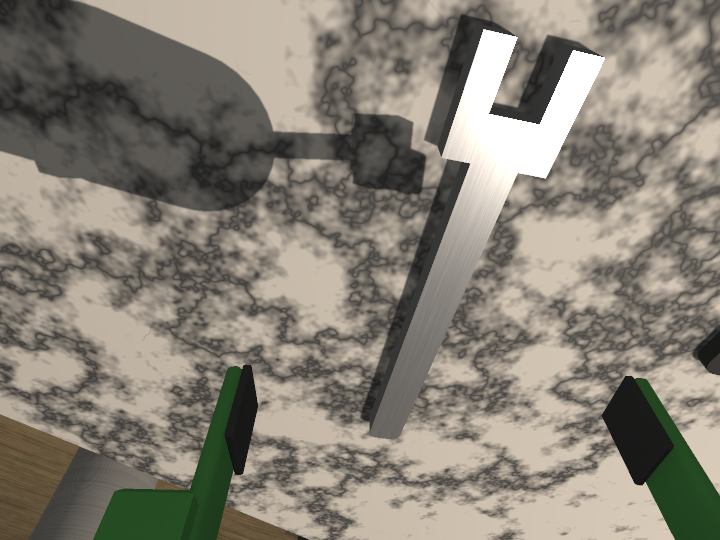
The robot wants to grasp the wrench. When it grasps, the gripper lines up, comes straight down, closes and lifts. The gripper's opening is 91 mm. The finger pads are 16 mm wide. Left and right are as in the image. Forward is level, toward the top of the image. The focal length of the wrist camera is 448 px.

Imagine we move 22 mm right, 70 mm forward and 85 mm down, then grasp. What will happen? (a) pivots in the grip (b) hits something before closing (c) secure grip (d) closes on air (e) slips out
a

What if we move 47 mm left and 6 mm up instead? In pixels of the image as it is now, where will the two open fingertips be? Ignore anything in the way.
[58, 404] and [431, 414]

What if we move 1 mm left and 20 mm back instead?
[262, 430] and [584, 438]
